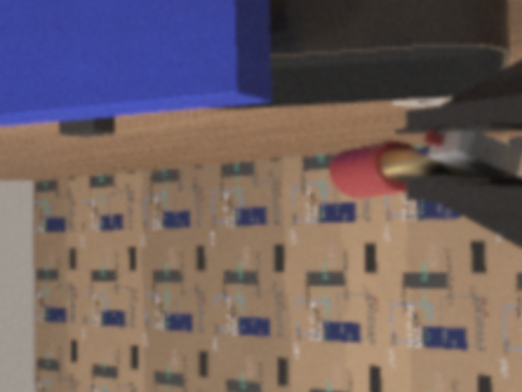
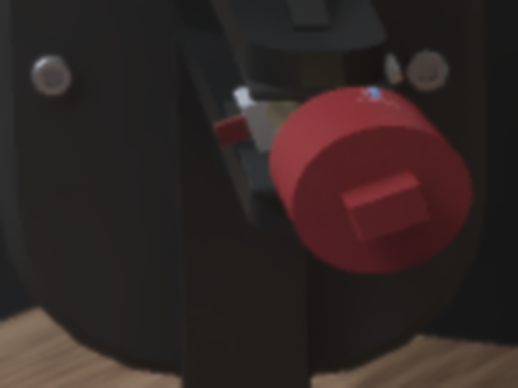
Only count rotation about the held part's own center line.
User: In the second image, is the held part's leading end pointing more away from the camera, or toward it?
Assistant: Toward

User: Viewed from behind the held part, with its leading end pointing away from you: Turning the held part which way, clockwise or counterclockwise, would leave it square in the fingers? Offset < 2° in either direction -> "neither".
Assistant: Counterclockwise

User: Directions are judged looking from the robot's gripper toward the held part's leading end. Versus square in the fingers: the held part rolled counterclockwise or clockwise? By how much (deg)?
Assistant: 20° clockwise

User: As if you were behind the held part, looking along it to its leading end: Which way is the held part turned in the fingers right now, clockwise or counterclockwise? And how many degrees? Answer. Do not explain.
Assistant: 20° clockwise
